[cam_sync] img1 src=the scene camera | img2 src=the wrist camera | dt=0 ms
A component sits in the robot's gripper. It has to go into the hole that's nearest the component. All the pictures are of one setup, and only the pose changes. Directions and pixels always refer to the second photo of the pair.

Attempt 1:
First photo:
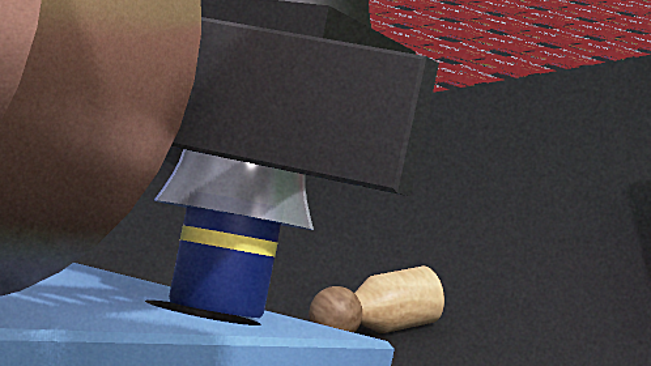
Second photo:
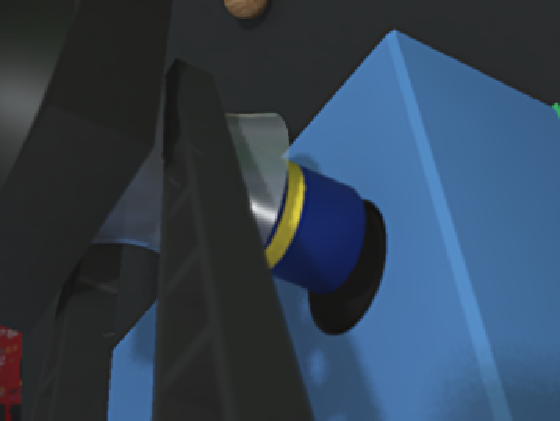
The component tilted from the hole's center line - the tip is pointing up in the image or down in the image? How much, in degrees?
up, 1°

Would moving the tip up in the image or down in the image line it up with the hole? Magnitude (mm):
down, 3.2 mm

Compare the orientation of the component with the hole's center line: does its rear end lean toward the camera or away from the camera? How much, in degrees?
away, 3°

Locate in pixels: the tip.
(336, 239)

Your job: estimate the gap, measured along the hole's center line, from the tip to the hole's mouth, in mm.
0.6 mm

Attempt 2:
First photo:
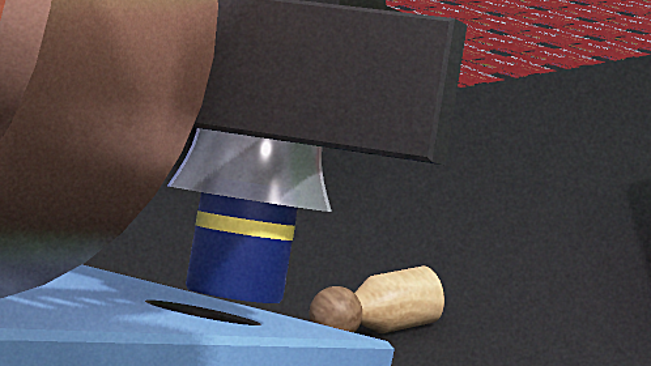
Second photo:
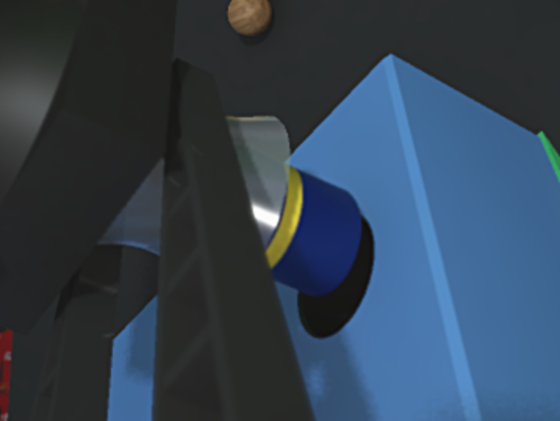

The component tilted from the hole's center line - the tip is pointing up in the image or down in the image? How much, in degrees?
up, 3°

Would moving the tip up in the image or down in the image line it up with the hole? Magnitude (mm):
down, 4.3 mm

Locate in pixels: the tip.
(331, 242)

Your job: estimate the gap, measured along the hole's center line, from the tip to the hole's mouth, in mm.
4.4 mm

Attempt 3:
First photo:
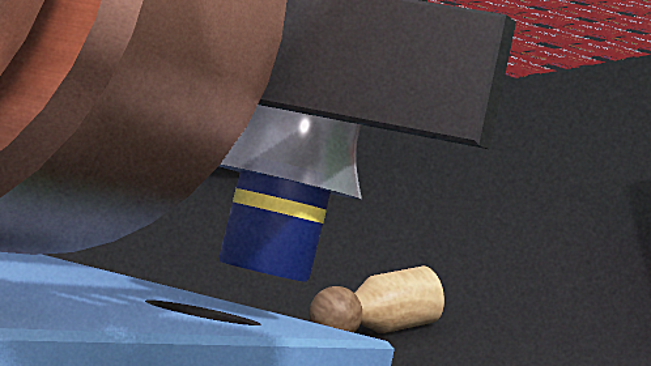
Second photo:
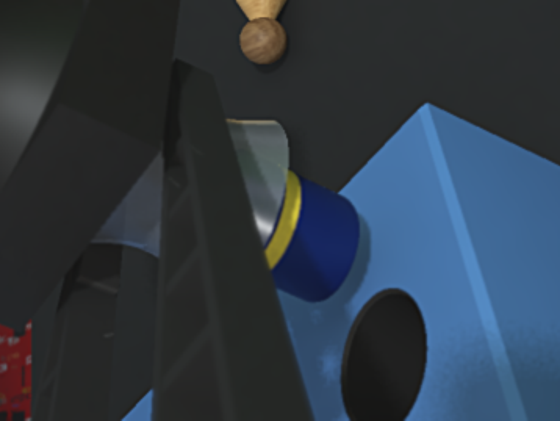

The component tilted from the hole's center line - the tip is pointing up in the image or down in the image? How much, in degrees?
down, 2°

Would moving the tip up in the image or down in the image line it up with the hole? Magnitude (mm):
down, 12.8 mm

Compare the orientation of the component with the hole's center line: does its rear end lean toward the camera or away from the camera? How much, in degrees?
away, 1°

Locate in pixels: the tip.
(329, 249)

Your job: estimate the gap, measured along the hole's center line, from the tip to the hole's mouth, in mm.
9.1 mm
